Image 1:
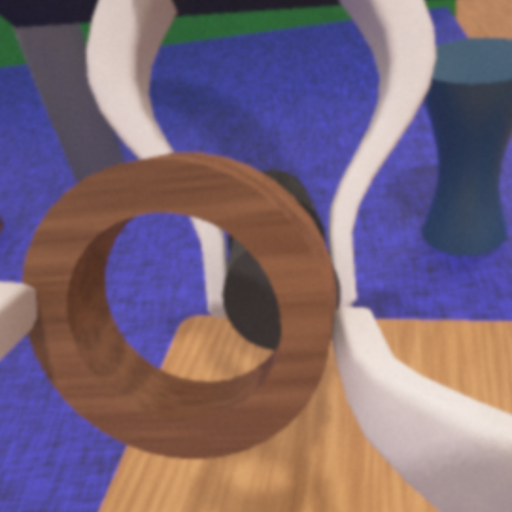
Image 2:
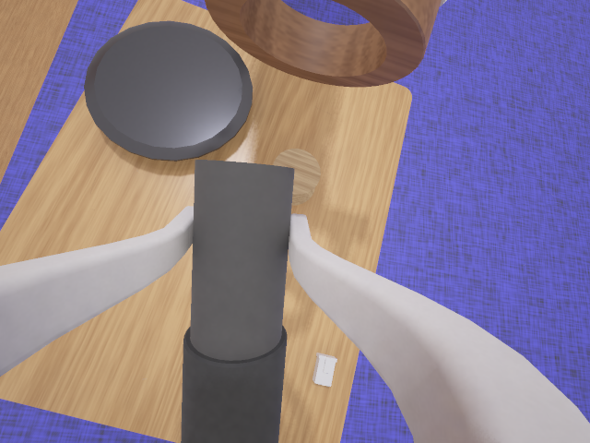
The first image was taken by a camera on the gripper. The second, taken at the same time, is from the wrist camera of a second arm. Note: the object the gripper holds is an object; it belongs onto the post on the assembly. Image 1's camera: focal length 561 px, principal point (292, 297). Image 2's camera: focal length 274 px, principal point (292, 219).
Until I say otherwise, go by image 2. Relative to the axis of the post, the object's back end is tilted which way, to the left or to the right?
right
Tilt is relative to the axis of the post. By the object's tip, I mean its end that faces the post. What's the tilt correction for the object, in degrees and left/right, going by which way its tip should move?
10° right
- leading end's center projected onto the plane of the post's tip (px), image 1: (211, 253)
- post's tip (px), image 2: (246, 164)
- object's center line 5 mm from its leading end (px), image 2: (318, 18)
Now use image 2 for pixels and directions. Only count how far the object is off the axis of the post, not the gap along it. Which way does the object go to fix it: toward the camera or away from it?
Away from the camera, 11.1 mm.
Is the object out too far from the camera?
No
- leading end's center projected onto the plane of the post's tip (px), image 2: (302, 167)
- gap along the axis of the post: 26.1 mm
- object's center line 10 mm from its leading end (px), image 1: (178, 316)
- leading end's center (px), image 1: (197, 294)
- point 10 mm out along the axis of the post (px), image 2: (248, 125)
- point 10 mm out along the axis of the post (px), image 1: (283, 313)
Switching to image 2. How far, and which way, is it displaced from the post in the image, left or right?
13.6 mm right
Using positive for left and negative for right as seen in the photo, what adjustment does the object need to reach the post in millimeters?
+13.6 mm
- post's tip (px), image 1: (282, 296)
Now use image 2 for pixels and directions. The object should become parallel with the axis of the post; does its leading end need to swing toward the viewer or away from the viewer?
toward
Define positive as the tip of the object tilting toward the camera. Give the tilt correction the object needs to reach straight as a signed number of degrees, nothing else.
2
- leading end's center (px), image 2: (312, 43)
